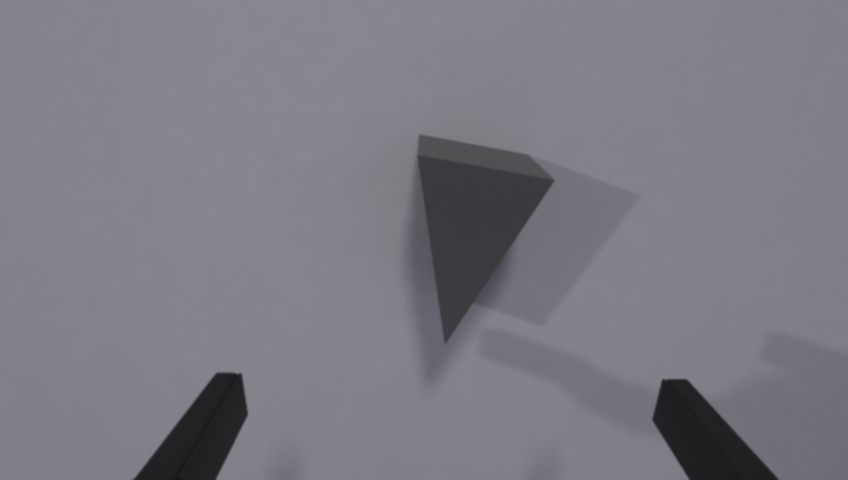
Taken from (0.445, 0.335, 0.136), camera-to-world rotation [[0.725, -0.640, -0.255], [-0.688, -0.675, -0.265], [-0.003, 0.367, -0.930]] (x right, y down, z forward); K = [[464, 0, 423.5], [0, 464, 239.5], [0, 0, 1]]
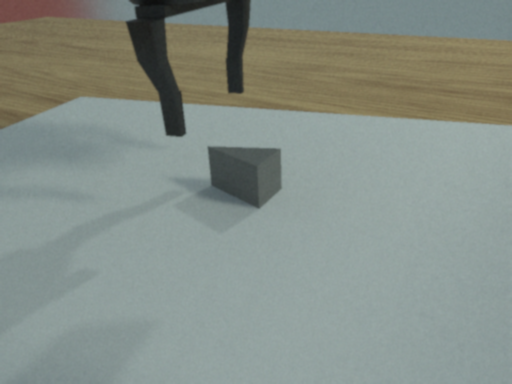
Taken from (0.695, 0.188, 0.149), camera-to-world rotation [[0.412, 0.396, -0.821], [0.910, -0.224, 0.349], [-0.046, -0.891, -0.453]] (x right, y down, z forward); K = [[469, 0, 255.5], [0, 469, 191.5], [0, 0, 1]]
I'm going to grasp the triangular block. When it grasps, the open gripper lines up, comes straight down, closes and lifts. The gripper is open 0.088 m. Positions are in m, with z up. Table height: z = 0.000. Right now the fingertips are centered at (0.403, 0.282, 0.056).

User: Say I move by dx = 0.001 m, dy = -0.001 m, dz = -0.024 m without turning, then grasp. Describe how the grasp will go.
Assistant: A finger catches its edge, and pushes it aside.
